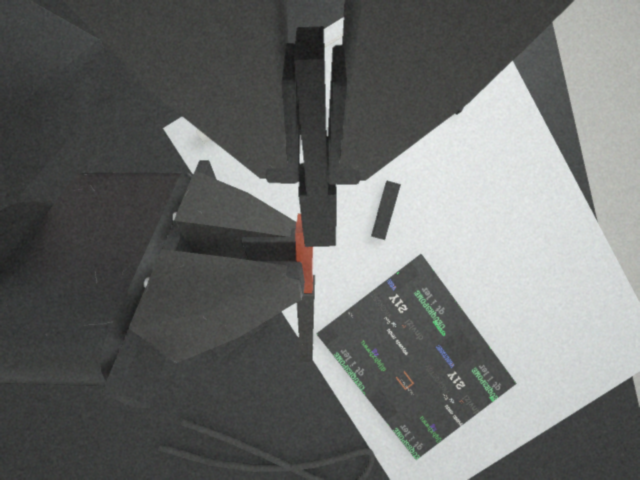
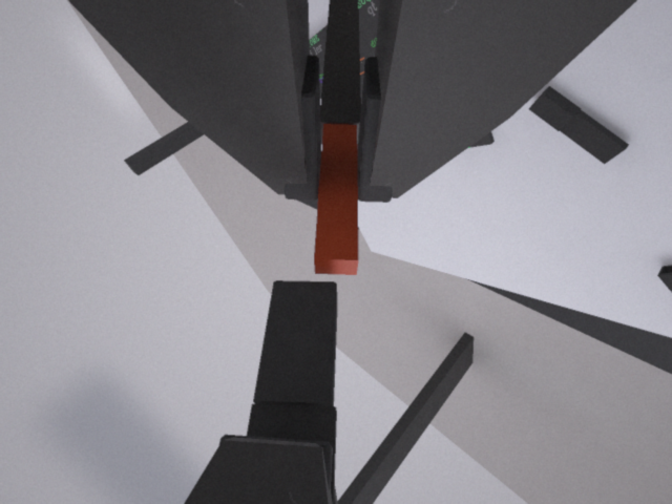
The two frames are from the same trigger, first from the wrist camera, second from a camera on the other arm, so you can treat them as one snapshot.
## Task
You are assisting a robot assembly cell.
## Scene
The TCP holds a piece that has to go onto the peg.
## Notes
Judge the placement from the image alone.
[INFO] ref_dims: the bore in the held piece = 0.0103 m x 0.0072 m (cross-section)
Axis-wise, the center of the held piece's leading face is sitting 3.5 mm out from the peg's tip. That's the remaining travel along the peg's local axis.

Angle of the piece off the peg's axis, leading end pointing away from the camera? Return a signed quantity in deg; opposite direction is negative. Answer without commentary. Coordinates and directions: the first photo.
1
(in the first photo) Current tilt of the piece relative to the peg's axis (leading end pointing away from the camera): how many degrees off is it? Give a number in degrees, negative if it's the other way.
1
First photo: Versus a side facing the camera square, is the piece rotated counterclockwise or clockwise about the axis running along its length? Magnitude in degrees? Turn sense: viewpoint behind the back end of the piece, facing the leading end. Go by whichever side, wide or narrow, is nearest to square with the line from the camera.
Clockwise, 2°
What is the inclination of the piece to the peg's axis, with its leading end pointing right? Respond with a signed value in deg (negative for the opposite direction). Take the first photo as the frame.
4
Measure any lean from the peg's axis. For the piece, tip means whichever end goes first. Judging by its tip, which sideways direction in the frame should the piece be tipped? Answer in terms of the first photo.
Left
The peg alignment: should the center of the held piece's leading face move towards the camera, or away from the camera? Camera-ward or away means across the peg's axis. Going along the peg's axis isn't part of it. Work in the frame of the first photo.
Away
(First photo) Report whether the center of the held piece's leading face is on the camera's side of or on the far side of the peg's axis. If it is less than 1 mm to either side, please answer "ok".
Camera's side
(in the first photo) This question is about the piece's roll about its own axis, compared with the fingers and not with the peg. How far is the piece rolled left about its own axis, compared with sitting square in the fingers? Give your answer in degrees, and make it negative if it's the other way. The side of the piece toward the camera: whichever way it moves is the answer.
0
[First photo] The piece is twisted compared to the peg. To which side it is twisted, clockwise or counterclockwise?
Counterclockwise
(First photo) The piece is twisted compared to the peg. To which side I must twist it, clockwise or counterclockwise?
Clockwise
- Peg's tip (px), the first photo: [305, 223]
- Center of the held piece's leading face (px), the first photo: [320, 231]
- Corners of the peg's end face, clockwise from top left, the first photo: [297, 213], [314, 213], [313, 233], [295, 232]
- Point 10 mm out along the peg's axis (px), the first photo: [304, 204]
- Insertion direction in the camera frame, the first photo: [-0.03, 0.61, 0.79]
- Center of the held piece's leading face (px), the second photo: [307, 292]
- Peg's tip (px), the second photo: [335, 267]
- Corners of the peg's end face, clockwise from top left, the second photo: [313, 259], [358, 260], [356, 275], [314, 273]
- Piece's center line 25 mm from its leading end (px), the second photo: [295, 411]
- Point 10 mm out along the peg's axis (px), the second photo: [334, 310]
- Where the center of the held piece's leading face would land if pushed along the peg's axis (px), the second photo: [308, 278]
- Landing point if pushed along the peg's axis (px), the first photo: [320, 237]
